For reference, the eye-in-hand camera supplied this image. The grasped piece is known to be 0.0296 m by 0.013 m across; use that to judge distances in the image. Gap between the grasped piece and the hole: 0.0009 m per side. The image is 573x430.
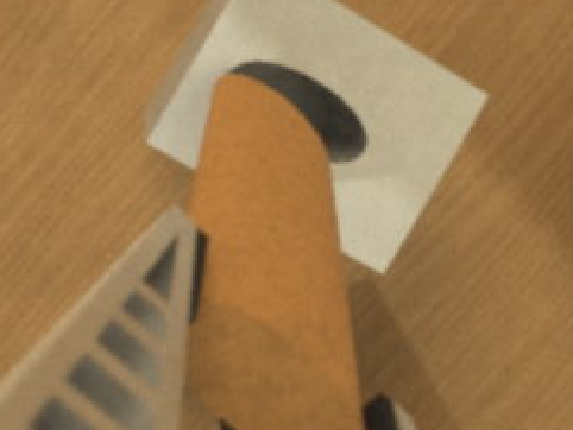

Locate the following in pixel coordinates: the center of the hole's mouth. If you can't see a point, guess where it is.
[297, 112]

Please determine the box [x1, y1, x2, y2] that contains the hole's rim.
[226, 61, 367, 162]

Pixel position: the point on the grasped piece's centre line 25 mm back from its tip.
[271, 179]

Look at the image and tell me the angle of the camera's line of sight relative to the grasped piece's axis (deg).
19

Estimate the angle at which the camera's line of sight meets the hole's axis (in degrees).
11

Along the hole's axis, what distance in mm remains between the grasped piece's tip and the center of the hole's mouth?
Unclear when looking along the axis: probably 0 to 10 mm. A side view would settle it.

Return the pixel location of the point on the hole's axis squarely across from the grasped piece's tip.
[300, 114]

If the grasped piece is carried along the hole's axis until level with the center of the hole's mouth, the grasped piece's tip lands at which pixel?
[270, 129]

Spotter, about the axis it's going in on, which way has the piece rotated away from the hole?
Clockwise

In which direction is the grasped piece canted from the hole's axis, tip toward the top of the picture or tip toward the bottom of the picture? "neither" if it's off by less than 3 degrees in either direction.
Up

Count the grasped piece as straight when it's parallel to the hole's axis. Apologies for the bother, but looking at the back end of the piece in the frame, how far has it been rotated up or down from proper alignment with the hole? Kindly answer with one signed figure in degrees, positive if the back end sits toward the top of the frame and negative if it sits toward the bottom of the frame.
-11°

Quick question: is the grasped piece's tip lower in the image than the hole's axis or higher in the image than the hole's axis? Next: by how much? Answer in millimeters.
3.2 mm lower

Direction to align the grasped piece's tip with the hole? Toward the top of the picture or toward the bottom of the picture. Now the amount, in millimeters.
3.2 mm up
